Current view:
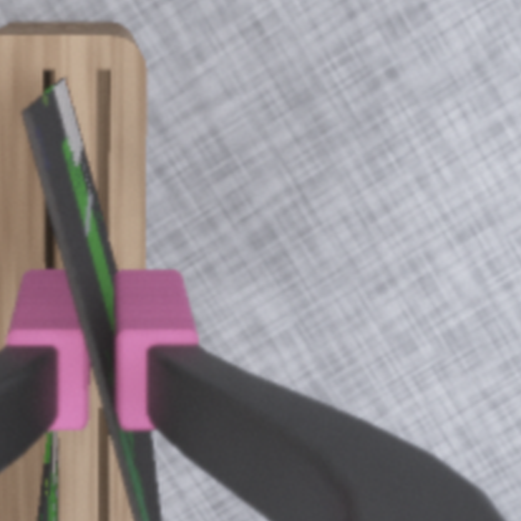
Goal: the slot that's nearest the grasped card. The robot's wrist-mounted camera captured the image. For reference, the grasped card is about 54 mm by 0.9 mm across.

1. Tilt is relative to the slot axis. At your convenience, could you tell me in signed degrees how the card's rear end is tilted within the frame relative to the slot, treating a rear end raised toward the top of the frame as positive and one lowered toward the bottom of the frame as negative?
+4°
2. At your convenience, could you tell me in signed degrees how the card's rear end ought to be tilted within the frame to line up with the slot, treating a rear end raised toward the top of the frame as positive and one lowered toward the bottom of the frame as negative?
-4°
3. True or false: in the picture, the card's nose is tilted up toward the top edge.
False
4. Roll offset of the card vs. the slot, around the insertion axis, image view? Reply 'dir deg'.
ccw 15
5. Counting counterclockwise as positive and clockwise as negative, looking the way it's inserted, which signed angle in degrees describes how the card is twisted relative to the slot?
15°
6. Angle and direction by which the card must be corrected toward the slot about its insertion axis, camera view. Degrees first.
15° clockwise
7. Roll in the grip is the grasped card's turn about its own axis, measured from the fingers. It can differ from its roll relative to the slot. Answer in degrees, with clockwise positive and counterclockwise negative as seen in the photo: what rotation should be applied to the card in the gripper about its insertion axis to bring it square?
+15°
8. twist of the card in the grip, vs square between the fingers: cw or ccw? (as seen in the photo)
ccw
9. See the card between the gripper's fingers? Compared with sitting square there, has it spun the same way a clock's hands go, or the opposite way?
It has spun the opposite way to a clock's hands, by 15°.
